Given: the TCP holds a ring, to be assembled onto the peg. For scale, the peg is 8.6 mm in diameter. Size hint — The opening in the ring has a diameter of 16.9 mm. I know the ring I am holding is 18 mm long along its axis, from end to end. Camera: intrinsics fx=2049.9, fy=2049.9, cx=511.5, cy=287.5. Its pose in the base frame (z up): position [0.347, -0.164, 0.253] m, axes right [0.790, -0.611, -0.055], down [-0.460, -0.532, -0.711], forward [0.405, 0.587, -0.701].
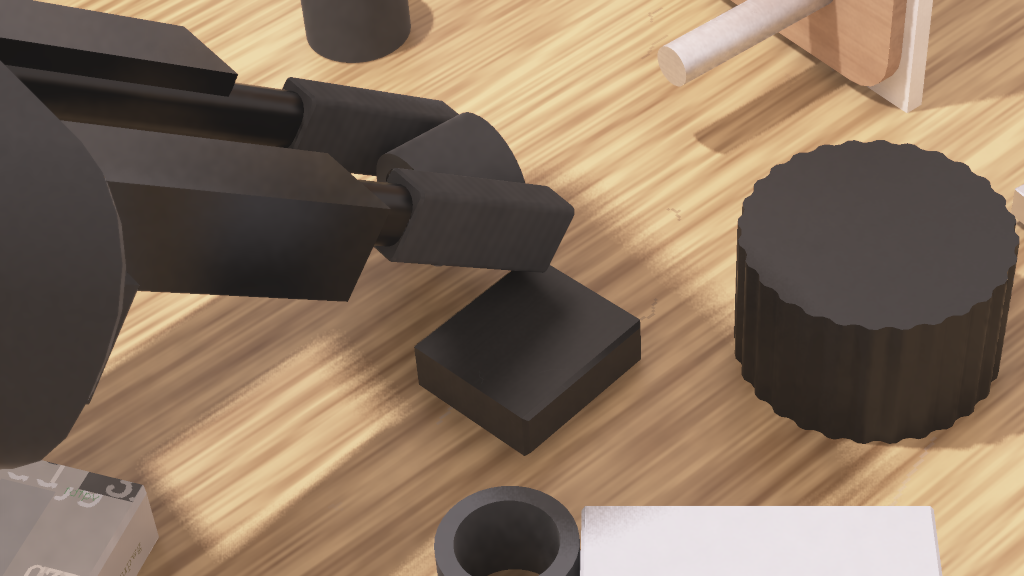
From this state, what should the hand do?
It's lined up and straight, so slide it straight on.
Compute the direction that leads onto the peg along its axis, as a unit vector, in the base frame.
[1.00, 0.00, 0.00]
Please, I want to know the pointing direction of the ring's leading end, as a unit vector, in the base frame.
[1.00, 0.00, 0.00]
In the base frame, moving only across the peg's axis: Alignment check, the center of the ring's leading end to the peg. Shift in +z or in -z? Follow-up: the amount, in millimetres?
-z, 0.3 mm
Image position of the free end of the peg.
(671, 66)
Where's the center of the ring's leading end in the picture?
(491, 167)
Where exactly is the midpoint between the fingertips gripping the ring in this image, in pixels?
(491, 184)
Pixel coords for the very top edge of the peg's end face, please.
(661, 47)
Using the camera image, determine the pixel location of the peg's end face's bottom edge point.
(682, 85)
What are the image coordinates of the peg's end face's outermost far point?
(661, 71)
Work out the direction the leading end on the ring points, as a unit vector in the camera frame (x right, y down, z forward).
[0.79, -0.46, 0.40]
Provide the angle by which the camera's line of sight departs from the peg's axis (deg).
59°
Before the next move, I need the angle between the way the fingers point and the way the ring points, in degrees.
36°
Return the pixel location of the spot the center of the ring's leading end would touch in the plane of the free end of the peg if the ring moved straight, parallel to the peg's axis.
(674, 66)
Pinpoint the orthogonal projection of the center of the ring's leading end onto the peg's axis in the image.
(488, 166)
